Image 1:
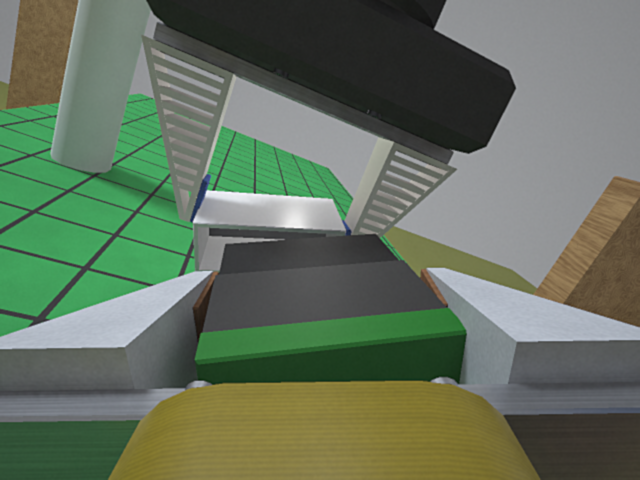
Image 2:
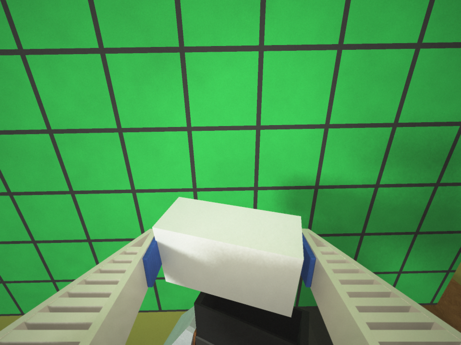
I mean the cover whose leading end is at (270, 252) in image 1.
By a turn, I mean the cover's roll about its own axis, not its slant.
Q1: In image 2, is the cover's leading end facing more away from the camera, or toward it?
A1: Away

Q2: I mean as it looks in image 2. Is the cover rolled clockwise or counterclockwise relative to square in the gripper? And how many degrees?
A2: Clockwise, 16 degrees

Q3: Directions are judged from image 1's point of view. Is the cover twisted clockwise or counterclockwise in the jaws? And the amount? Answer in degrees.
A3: Counterclockwise, 16 degrees
